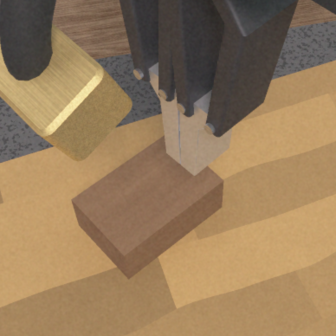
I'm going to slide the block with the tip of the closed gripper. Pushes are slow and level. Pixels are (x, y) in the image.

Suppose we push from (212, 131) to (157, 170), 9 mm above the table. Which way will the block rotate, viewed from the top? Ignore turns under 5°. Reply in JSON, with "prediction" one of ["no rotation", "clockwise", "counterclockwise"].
{"prediction": "counterclockwise"}
